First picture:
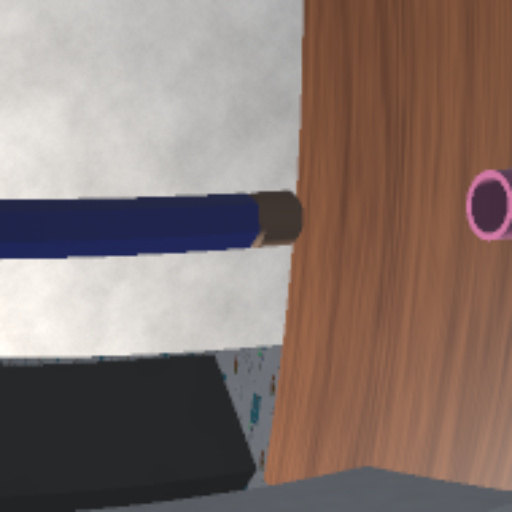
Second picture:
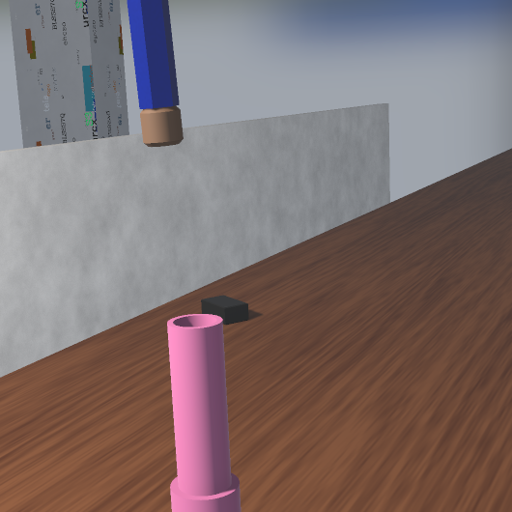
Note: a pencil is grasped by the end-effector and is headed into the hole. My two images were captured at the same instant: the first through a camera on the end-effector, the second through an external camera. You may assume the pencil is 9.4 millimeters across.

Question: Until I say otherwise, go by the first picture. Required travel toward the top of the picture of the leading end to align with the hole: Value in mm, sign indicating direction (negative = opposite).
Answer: 0.2
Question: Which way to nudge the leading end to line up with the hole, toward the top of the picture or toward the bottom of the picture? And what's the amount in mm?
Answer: up, 0.2 mm
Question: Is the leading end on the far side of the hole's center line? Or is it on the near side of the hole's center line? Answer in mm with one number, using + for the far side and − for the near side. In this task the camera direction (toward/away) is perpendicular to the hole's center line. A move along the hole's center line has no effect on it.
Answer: 5.1
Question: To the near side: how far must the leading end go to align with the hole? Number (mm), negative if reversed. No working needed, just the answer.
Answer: 5.1
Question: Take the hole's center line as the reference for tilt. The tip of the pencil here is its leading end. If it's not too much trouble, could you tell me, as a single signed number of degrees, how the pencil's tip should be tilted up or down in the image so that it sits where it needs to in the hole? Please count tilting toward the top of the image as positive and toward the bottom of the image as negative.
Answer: -2°
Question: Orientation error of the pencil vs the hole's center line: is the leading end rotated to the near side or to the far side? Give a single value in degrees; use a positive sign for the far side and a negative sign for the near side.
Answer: -2
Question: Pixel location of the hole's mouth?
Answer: (489, 205)
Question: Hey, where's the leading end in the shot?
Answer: (293, 217)
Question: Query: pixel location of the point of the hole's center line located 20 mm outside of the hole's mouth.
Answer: (411, 210)
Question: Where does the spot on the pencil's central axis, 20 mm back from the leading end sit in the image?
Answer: (186, 224)
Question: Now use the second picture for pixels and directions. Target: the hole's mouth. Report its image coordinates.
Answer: (194, 321)
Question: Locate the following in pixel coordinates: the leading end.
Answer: (163, 144)
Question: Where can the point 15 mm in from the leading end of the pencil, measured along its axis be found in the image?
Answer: (156, 79)
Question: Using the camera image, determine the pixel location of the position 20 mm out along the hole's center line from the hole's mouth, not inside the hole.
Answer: (189, 239)
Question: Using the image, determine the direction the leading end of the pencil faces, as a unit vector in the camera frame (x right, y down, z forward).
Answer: [0.10, 0.97, 0.22]
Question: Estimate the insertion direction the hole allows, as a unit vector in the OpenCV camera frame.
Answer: [0.05, 0.98, 0.20]
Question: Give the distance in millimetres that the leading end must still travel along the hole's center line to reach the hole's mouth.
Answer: 42.1 mm
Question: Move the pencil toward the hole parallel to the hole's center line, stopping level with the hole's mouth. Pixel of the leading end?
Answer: (175, 320)
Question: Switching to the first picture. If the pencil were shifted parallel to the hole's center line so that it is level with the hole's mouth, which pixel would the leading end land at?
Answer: (471, 207)
